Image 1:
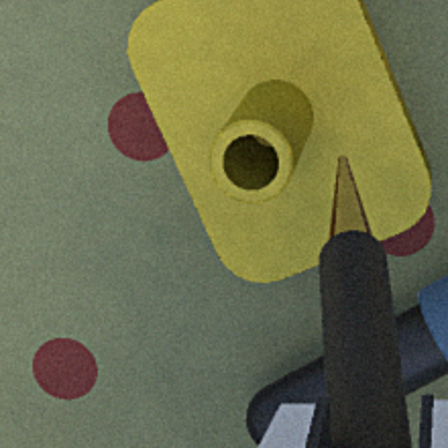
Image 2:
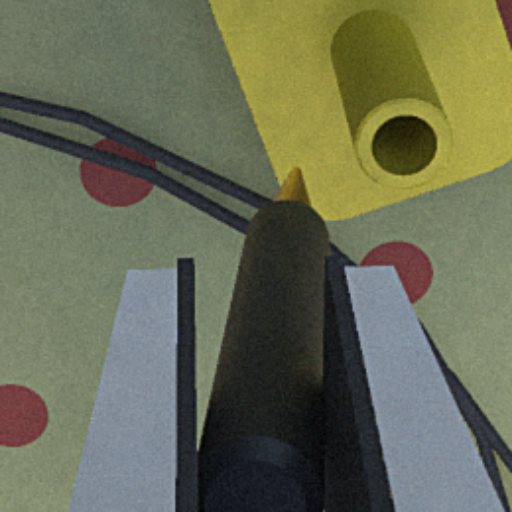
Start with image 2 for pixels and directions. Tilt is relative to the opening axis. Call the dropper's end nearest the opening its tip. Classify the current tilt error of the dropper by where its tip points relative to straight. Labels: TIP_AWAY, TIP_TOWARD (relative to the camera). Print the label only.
TIP_AWAY
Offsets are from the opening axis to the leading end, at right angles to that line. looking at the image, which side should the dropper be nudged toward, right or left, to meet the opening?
right
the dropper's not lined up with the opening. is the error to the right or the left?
to the left
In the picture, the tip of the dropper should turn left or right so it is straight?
left
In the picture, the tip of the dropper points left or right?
right
